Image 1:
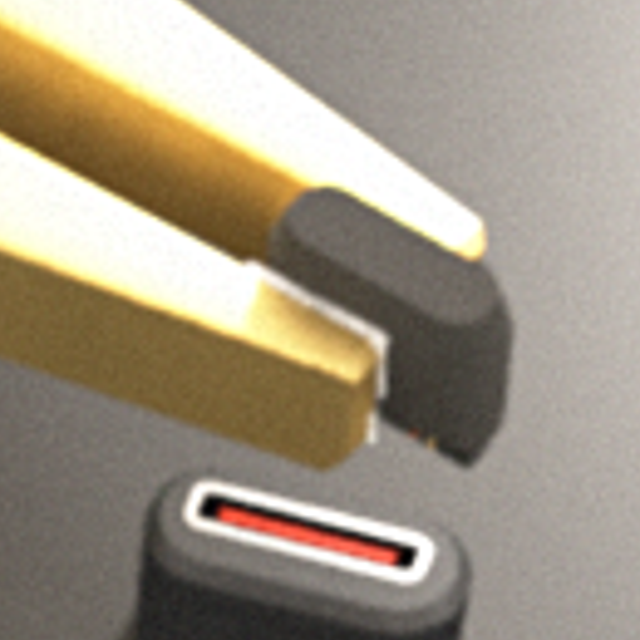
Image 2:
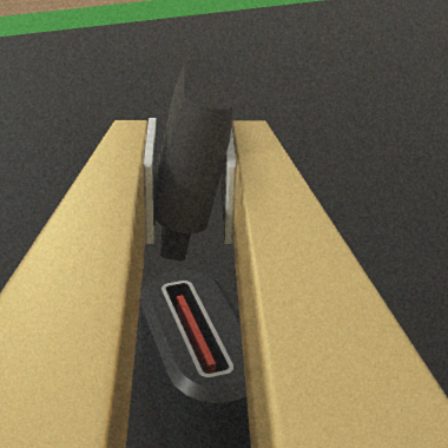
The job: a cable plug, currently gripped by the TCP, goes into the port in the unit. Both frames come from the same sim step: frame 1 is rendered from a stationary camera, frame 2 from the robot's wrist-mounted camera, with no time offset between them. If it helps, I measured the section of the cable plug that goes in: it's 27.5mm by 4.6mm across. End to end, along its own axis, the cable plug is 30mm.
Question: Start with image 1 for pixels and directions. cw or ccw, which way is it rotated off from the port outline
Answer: cw

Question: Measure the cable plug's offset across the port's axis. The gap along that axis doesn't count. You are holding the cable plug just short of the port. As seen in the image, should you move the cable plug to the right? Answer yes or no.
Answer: No

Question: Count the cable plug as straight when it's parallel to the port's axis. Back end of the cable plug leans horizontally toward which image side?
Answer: Left

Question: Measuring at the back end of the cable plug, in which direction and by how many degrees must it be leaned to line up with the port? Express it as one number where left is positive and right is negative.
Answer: -3°

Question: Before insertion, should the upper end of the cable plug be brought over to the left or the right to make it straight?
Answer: right

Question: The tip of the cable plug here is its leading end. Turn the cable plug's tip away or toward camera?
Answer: toward

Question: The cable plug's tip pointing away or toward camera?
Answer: away

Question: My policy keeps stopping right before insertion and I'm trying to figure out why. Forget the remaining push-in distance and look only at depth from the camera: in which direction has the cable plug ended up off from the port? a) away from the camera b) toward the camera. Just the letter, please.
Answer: a
